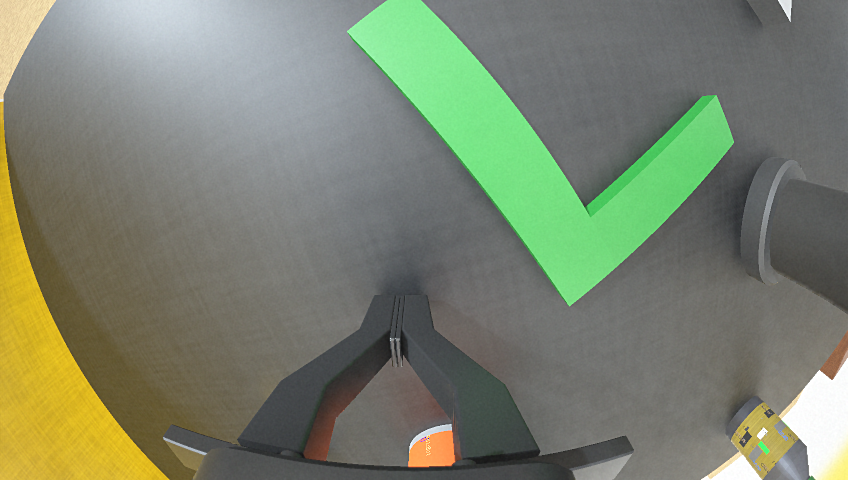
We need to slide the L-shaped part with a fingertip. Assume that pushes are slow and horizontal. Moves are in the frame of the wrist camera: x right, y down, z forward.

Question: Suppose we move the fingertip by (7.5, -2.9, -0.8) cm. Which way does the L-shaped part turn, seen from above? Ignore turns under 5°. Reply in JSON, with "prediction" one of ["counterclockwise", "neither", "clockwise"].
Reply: {"prediction": "counterclockwise"}

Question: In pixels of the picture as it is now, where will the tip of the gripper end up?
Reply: (574, 241)

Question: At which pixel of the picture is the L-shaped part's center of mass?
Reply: (584, 159)
